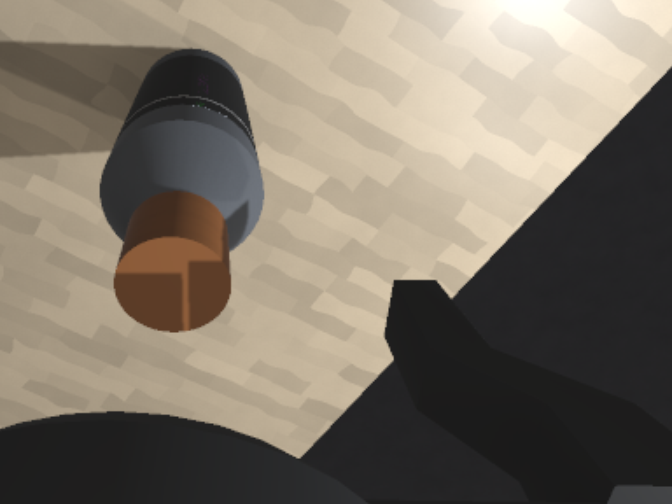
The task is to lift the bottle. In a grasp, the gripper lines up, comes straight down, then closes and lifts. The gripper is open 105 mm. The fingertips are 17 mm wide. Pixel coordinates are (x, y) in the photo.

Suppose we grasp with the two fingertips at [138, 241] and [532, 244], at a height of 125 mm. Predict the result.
A finger hits the bottle on the way in.
